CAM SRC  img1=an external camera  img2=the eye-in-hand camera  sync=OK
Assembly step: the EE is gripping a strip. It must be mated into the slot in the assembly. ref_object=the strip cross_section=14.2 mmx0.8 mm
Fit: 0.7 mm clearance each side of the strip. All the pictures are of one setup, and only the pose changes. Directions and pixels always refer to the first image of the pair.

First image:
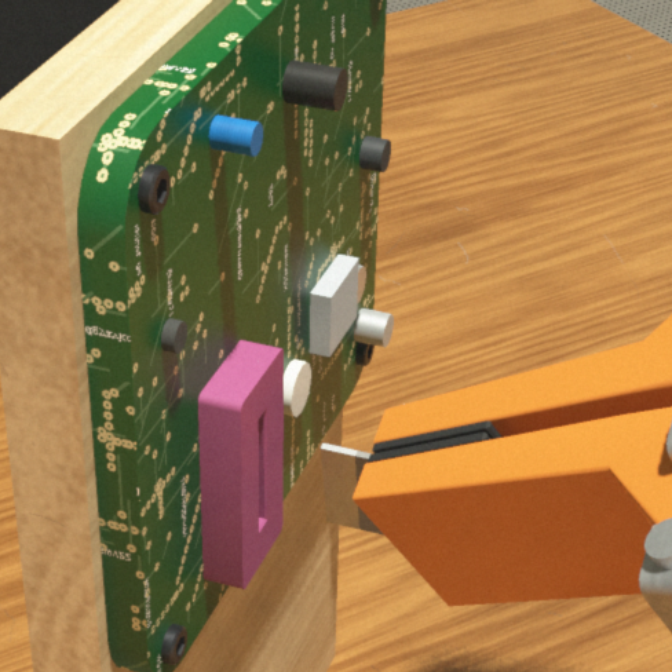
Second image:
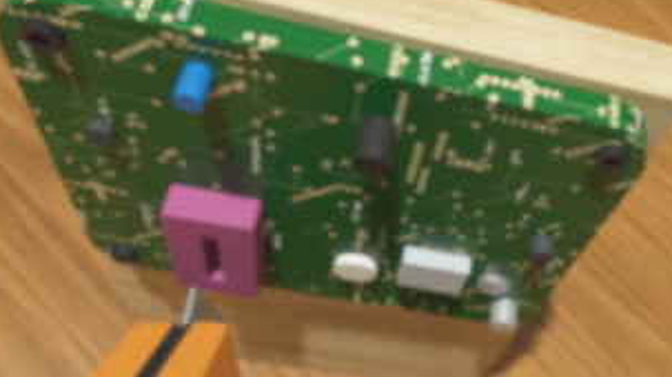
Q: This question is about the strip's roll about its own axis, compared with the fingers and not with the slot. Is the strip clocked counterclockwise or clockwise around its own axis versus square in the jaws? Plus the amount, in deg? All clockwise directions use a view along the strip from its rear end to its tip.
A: 0.0°
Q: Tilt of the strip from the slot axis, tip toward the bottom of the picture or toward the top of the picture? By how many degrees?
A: Down, 0.5°
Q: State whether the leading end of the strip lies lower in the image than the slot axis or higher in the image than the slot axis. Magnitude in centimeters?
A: Higher, 0.02 cm
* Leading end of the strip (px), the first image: (324, 483)
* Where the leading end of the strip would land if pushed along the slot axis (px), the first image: (268, 470)

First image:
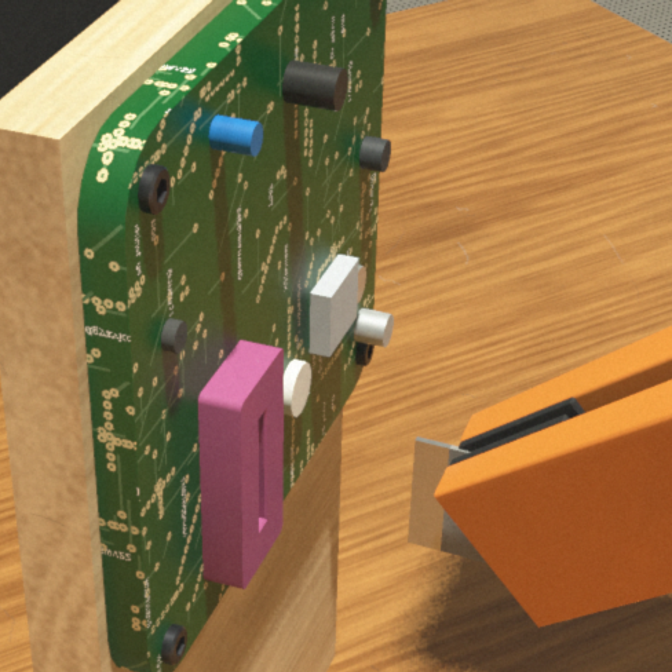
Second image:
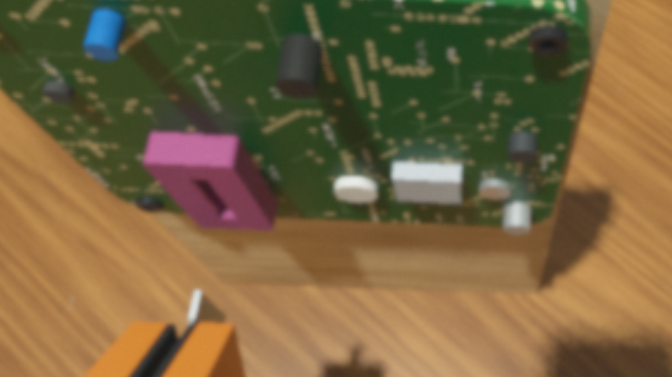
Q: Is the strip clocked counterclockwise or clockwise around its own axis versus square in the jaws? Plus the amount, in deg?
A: Clockwise, 6.8°
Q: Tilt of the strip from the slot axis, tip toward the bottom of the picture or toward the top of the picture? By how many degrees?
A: Up, 1.3°
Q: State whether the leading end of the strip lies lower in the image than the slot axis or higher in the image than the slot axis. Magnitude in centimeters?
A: Higher, 0.17 cm
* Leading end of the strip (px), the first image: (412, 490)
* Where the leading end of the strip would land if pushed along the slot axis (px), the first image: (271, 457)
